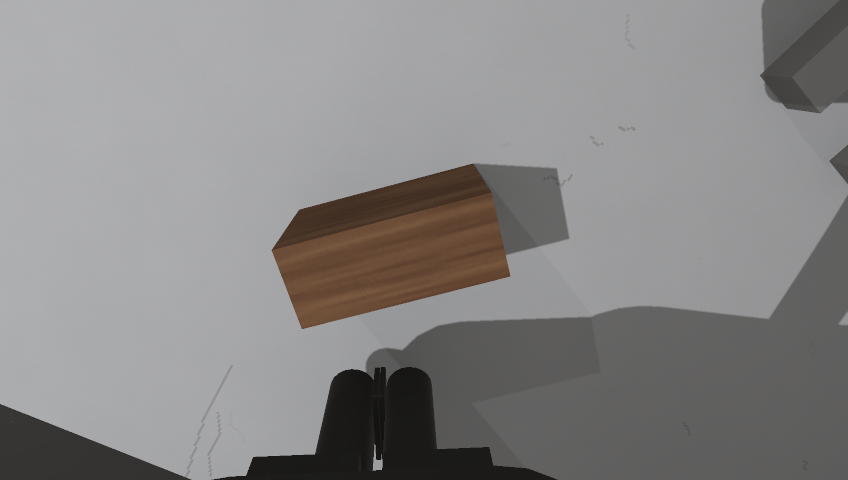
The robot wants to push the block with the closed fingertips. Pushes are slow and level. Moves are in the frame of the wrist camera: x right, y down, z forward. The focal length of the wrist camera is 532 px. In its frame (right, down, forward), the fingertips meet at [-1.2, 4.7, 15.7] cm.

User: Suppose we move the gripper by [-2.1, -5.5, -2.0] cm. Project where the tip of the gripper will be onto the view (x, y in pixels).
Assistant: [295, 208]

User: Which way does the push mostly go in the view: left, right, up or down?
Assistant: up

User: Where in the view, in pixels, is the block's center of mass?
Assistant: [394, 239]

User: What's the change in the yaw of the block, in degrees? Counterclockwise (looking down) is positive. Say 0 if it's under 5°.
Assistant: -57
